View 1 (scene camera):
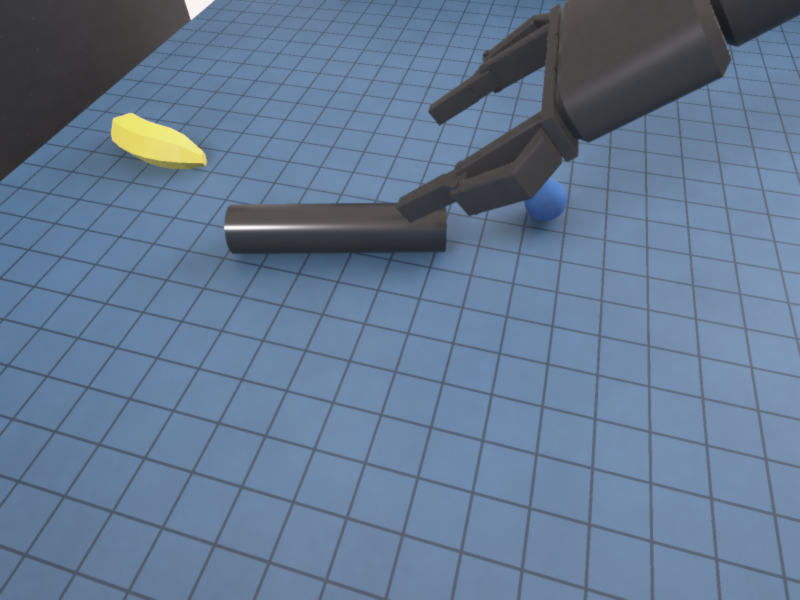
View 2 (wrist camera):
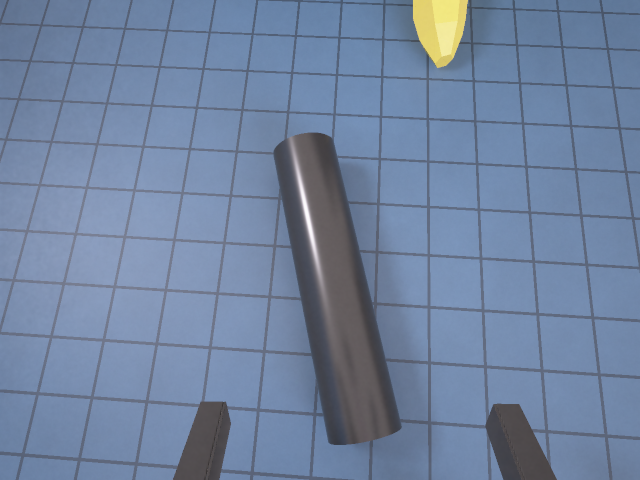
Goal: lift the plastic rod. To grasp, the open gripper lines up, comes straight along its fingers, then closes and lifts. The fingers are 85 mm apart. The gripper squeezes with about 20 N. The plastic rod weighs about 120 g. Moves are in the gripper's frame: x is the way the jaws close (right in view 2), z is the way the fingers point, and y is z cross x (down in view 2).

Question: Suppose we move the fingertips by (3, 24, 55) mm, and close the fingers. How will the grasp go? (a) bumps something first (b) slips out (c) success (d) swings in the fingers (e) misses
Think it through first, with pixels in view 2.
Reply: Open fingertips: (265, 336) and (446, 337)
Their height above the table: 23 mm
Way in: clear.
The fingers overlap it by 24 mm from their tips.
Width at the pads: 35 mm
Once gripped, the pads press on it about 20° from head-on.
Weight: about 120 g
Center of mass: (331, 278)
The pads can hold that.
Answer: c
